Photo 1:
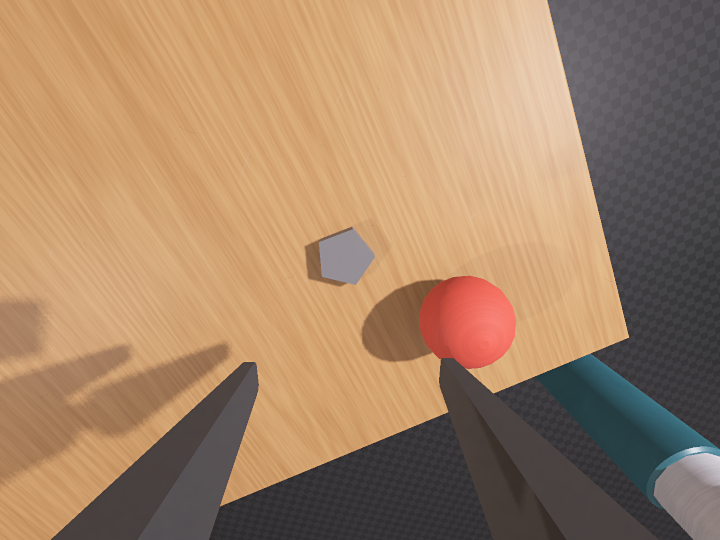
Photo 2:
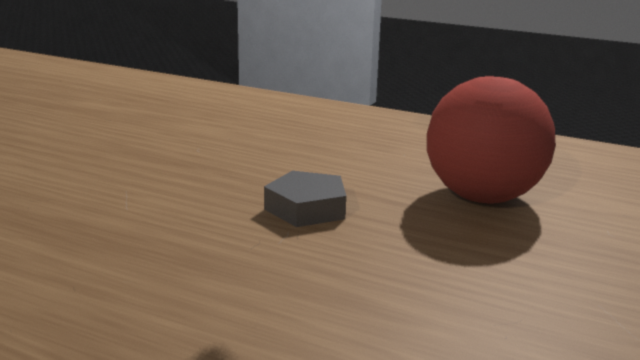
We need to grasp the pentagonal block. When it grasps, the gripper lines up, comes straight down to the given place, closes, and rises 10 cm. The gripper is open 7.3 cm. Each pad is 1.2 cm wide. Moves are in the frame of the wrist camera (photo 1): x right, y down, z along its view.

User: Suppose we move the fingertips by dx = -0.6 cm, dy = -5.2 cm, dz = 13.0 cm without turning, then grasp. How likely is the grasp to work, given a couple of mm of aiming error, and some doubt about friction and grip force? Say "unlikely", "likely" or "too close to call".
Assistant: likely
